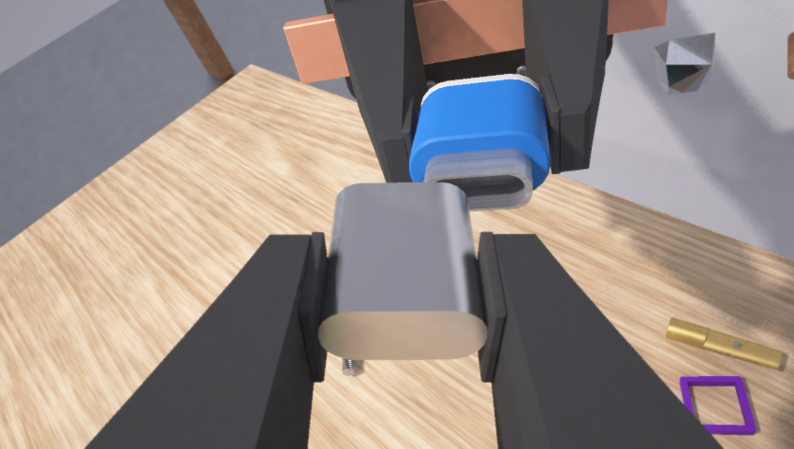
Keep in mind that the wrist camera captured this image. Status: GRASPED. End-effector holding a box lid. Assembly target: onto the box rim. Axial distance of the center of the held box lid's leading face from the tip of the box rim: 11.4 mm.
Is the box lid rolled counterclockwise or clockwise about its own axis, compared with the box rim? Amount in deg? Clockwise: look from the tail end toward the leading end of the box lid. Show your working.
Across its leading end, its midline runs from [335, 207] to [467, 206]
Matched to the box rim, that would run from [337, 216] to [467, 196]
So it's rolled about 11° clockwise
Answer: 11 degrees clockwise
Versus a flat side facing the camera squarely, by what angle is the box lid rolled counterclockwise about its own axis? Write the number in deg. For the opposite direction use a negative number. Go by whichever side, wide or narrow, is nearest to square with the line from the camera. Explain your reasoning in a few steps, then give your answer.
Across its leading end, its midline runs from [335, 207] to [467, 206]
Square to the camera, that would run from [335, 207] to [467, 206]
So it's rolled about 0°
Answer: 0
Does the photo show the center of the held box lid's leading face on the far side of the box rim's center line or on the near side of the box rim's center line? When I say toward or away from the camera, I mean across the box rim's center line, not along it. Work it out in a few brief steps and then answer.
Leading end at [401, 206], box rim at [476, 193]
Gap along the axis ≈ 11.4 mm
Pushed straight on, it lands at [409, 171]
Its miss has a component of 13.3 px to the near side
Scale that way ≈ 3.86 px/mm
Offset = 13.3 / 3.86 = 3.4 mm
Answer: Near side
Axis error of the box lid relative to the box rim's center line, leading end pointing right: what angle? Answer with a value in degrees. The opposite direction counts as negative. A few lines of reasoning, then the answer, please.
Leading end at [401, 206]
30 mm back along its center line: [402, 336]
If it were straight, that would be at [374, 334]
The difference has a component of 28.5 px right
At about 6.65 px/mm, that's 28.5 / 6.65 = 4.3 mm
Its tail end leans asin(4.3 / 30) = 8° that way, so its leading end points left
Answer: -8
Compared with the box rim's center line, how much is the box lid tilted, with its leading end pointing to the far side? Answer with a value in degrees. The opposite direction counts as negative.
0
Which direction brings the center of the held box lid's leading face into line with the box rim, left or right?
Right
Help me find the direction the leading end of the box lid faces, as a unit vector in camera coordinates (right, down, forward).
[0.00, -0.67, 0.74]
